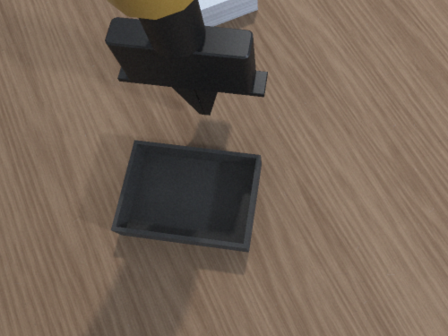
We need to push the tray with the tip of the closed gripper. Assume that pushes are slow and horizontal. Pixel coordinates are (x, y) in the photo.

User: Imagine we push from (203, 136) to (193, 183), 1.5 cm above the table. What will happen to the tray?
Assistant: It slides along with almost no turn.
